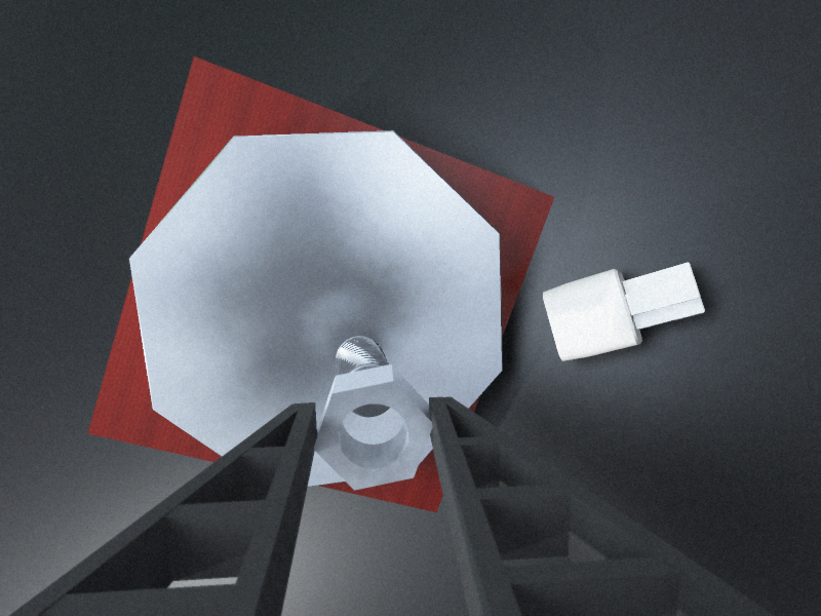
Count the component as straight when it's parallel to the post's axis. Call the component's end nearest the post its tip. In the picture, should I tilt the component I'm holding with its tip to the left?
Yes

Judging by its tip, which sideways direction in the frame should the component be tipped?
Left

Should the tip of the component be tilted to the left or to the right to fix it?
The tip should be tilted to the left.

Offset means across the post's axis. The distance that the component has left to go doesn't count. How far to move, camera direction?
3.1 mm toward the camera.

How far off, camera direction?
3.1 mm too far from the camera.

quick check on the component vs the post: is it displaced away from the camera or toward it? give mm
away from the camera, 3.1 mm
